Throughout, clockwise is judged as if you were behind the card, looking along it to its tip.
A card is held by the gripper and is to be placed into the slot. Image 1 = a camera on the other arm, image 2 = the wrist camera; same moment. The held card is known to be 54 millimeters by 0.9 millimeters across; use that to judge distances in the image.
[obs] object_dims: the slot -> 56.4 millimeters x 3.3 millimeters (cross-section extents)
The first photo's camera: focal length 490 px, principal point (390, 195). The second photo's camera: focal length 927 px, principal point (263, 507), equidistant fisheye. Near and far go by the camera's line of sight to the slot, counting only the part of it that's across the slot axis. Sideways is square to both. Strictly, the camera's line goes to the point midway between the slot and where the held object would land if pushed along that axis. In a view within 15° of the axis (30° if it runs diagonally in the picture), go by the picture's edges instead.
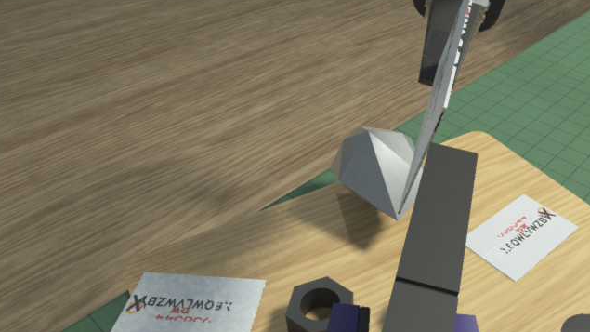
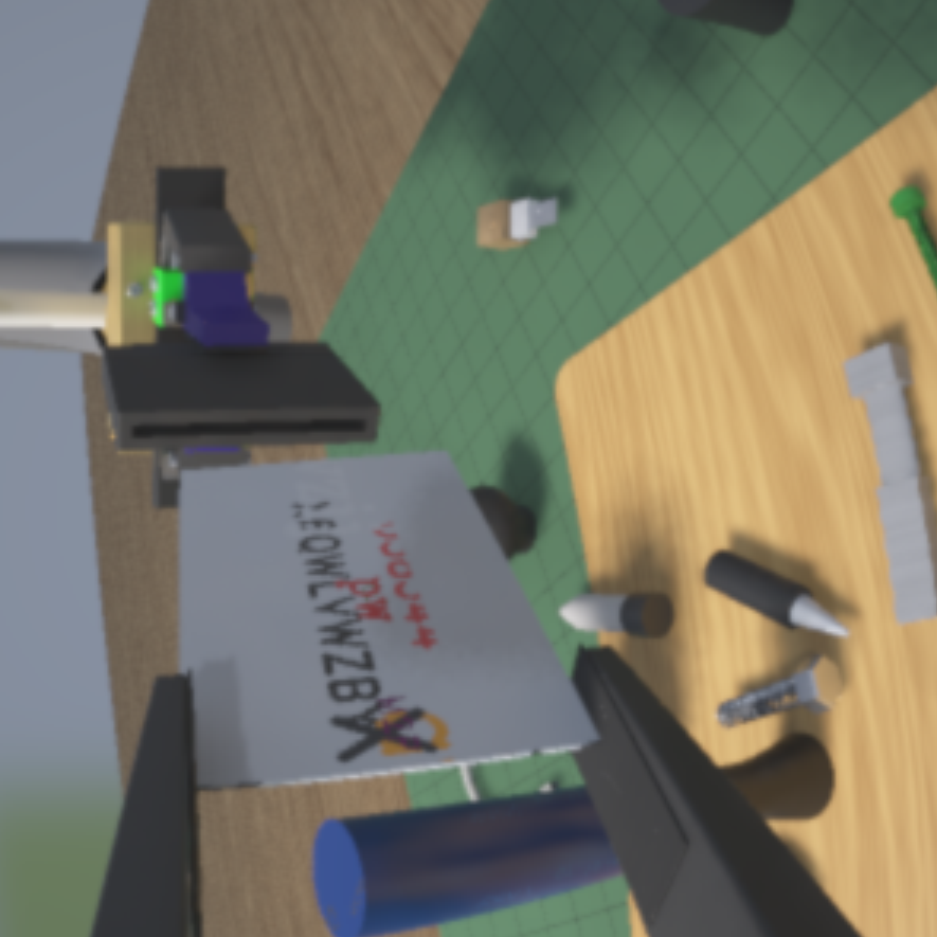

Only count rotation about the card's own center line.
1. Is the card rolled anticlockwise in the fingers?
Yes
